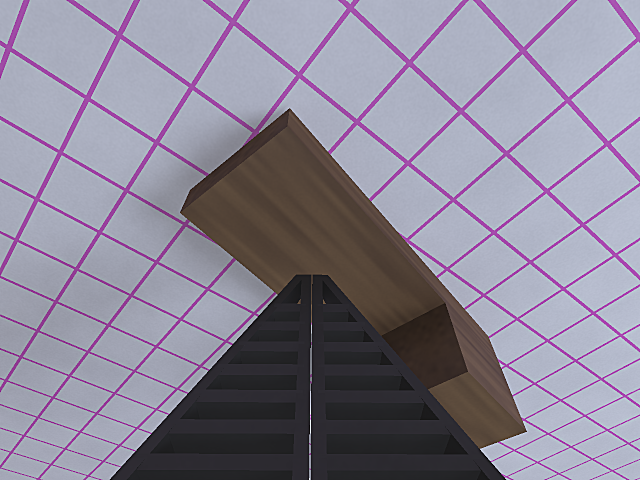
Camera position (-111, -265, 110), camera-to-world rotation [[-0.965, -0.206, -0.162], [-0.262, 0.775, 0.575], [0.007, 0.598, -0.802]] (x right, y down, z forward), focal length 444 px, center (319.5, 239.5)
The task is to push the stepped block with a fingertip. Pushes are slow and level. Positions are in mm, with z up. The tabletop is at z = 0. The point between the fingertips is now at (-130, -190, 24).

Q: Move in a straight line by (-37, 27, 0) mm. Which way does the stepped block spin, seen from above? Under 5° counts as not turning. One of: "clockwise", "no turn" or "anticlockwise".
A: no turn

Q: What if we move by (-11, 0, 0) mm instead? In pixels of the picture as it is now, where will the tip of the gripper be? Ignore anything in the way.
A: (352, 290)
